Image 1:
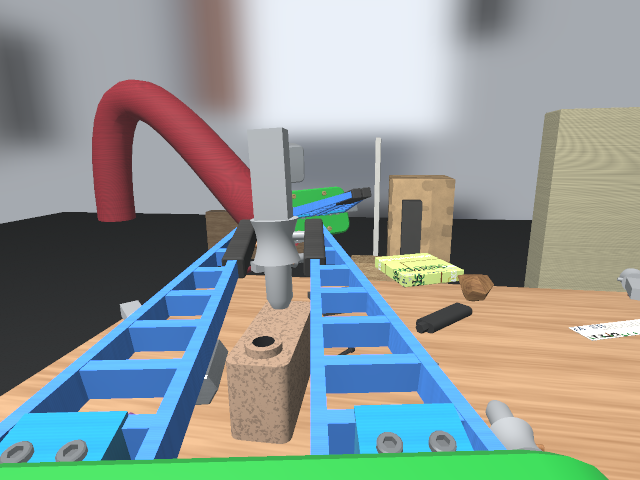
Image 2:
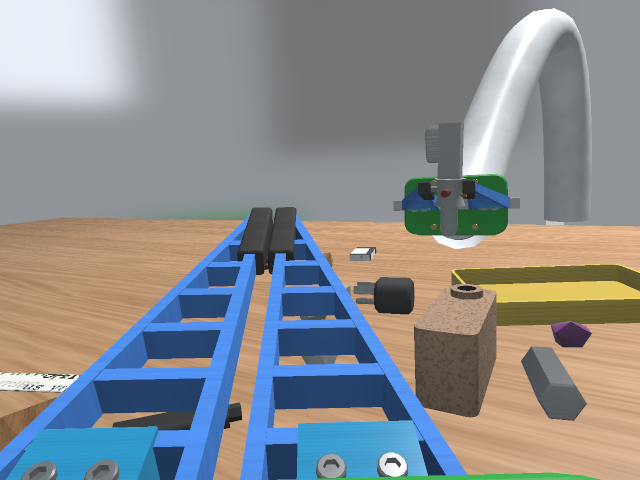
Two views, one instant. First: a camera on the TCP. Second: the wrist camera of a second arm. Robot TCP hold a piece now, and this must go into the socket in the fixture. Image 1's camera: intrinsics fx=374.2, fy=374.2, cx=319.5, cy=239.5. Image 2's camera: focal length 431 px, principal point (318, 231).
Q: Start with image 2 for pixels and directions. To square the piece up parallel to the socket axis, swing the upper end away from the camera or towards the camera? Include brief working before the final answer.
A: If it were straight, the piece would be seen about 81° from end-on
It's seen about 78° from end-on
Its upper end leans 81 - 78 = 3° towards the camera, so its tip points away from the camera
So: Away
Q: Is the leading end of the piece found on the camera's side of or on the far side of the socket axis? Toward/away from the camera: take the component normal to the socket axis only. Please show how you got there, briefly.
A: Image 2: tip at (448, 235), socket at (466, 288)
Image 1: tip at (280, 306), socket at (263, 341)
Let g be the gap along the axis, d the offset away from image 2's camera, and s the offset to the right in image 2
s ≈ -10.1 mm
In image 2 it looks 32.6 mm out along the axis: 0.96 g + 0.28 d + 0.01 s = 32.6
In image 1 it looks 12.9 mm out along the axis: 0.88 g - 0.46 d + 0.05 s = 12.9
Solving: g = 27.3 mm, d = 23.1 mm
So: Far side
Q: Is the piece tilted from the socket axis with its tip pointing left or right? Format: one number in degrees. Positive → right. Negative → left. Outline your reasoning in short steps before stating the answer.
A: Tip at (448, 235)
50 mm back along its center line: (450, 154)
If it were straight, that would be at (447, 154)
The difference has a component of 3.0 px right
At about 1.72 px/mm, that's 3.0 / 1.72 = 1.7 mm
Its upper end leans asin(1.7 / 50) = 2° that way, so its tip points left
So: -2
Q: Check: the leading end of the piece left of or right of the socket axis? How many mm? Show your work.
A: Tip at (448, 235), socket at (466, 288)
Gap along the axis ≈ 27.3 mm
Pushed straight in, it lands at (449, 277)
Its miss has a component of 17.4 px left
Scale that way ≈ 1.72 px/mm
Offset = 17.4 / 1.72 = 10.1 mm
So: 10.1 mm left
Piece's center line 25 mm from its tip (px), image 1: (276, 245)
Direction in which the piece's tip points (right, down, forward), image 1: [0.05, 0.98, 0.19]
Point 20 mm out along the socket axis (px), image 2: (466, 254)
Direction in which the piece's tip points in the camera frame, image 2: [0.04, 0.98, 0.19]
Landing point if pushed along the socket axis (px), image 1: (282, 367)
